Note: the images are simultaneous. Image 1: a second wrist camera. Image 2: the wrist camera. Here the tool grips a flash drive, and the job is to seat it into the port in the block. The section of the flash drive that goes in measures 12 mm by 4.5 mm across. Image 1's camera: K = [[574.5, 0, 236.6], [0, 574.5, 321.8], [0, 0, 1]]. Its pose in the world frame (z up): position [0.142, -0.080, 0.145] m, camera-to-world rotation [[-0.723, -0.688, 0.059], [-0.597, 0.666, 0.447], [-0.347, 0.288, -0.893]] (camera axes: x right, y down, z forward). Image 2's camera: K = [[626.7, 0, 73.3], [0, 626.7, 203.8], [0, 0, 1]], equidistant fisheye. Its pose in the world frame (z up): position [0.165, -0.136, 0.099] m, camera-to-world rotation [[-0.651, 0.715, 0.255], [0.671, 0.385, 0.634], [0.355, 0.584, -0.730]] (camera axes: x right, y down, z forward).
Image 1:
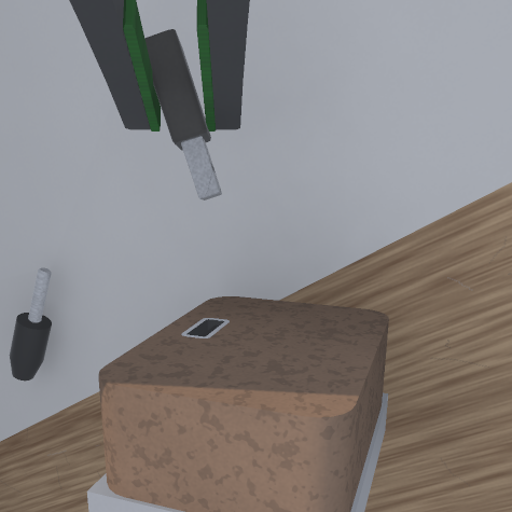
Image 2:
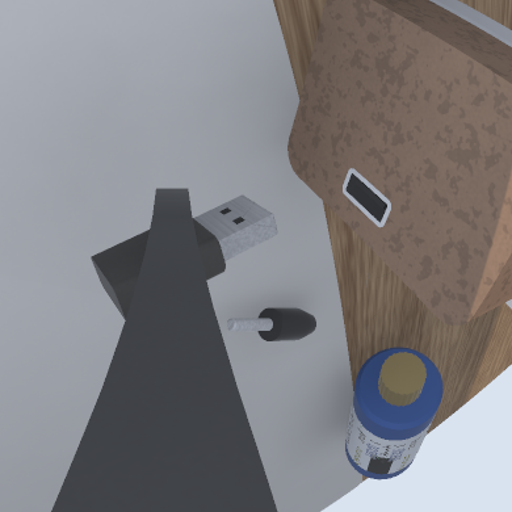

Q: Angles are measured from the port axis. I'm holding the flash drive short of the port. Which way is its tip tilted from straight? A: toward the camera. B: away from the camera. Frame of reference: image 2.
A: A
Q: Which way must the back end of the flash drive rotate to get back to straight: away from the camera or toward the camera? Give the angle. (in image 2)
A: Toward the camera, 14.3°
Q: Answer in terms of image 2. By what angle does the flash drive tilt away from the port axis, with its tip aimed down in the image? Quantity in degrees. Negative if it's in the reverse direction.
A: -13.4
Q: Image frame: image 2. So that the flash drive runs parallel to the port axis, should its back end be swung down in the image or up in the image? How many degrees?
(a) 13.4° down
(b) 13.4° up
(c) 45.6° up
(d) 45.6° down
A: b
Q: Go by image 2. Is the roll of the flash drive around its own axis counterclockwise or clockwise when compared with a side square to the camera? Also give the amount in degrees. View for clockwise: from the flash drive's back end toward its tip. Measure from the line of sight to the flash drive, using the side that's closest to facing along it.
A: Clockwise, 30.5°
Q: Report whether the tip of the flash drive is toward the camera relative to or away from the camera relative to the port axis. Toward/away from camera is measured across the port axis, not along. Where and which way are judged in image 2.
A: Toward
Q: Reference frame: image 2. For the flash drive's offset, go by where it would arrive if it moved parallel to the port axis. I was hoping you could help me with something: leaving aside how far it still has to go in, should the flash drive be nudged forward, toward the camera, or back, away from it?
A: back
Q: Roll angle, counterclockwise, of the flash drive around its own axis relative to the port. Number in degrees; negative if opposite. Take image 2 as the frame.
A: +20.3
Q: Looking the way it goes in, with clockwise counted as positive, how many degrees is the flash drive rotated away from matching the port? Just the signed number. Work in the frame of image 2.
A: -20.3
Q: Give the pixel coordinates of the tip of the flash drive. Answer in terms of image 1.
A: (211, 196)
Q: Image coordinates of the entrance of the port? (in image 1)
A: (206, 327)
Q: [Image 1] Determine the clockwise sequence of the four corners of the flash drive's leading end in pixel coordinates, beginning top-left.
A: (199, 199), (219, 192), (222, 194), (203, 200)
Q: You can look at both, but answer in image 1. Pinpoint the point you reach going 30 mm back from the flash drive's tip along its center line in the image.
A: (165, 56)
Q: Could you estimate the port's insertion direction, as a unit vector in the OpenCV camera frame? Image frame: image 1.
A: [0.00, 0.95, 0.31]
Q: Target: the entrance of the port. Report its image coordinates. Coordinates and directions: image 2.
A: (366, 197)
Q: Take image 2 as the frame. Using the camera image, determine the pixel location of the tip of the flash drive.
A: (260, 213)
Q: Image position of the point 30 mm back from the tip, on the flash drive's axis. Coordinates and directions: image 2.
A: (118, 282)
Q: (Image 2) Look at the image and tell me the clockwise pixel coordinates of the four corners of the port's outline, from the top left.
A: (352, 172), (388, 205), (380, 223), (345, 190)
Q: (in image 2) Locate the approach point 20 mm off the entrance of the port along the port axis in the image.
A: (298, 212)
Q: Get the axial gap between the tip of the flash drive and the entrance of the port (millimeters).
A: 30 mm
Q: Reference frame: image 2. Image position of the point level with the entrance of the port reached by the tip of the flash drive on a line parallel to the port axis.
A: (367, 190)
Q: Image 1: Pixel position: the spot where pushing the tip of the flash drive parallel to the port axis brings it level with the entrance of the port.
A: (213, 327)
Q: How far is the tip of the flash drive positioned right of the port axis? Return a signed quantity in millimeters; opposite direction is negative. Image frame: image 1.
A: +2
